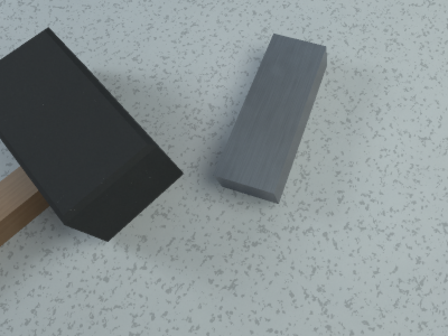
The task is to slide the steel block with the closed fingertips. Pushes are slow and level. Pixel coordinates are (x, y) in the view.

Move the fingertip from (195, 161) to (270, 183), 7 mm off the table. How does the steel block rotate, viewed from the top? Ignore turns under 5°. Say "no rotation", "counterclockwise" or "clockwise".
counterclockwise

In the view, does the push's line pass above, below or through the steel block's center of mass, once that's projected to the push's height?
Below it

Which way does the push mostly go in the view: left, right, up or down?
right
